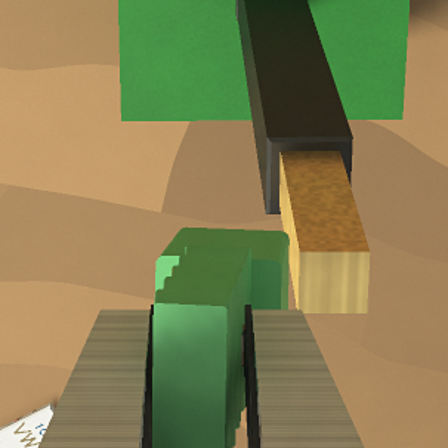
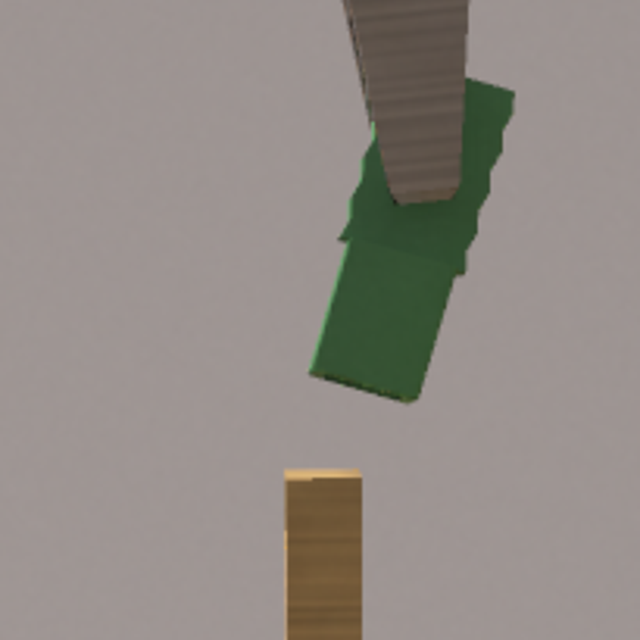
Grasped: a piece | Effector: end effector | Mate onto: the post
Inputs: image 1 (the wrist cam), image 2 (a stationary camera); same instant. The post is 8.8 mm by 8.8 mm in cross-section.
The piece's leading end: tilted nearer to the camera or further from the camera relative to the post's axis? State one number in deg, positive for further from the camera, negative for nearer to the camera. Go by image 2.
-9
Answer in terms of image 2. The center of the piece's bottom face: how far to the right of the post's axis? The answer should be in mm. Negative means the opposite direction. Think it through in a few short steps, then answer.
Leading end at (361, 387), post at (322, 473)
Gap along the axis ≈ 8.8 mm
Pushed straight on, it lands at (362, 460)
Its miss has a component of 39.3 px to the right
Scale that way ≈ 8.41 px/mm
Offset = 39.3 / 8.41 = 4.7 mm
Final answer: +4.7
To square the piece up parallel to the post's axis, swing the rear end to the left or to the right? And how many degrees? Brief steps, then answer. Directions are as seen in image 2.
Leading end at (361, 387)
20 mm back along its center line: (409, 226)
If it were straight, that would be at (361, 219)
The difference has a component of 48.7 px to the right
At about 8.4 px/mm, that's 48.7 / 8.4 = 5.8 mm
Its rear end leans asin(5.8 / 20) = 17° that way, so its leading end points to the left
Final answer: left, 17 degrees
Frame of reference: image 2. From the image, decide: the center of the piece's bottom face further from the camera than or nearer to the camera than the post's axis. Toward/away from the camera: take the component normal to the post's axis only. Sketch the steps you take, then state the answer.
Image 2: leading end at (361, 387), post at (322, 473)
Image 1: leading end at (232, 284), post at (333, 283)
Let g be the gap along the axis, d the offset away from image 2's camera, and s the offset to the right in image 2
s ≈ 4.7 mm
In image 2 it looks 10.2 mm out along the axis: 0.99 g + 0.11 d = 10.2
In image 1 it looks -11.6 mm across the axis (right is positive): -0.96 d + 0.27 s = -11.6
Solving: g = 8.8 mm, d = 13.4 mm
Final answer: further
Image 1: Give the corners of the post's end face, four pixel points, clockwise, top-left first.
(299, 252), (370, 251), (367, 313), (297, 313)
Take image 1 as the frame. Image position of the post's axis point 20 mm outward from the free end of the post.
(355, 376)
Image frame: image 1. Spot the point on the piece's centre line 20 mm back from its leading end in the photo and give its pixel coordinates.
(213, 329)
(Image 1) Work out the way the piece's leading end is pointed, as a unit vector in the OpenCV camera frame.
[0.12, -0.04, 0.99]
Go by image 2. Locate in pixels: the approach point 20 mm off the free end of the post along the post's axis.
(322, 302)
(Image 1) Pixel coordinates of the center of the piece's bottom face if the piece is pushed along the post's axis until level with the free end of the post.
(229, 247)
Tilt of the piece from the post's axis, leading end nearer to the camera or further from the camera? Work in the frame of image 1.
further
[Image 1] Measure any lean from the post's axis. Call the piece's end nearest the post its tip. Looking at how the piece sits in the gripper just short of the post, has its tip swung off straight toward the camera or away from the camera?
Its tip has swung 18° away from the camera.
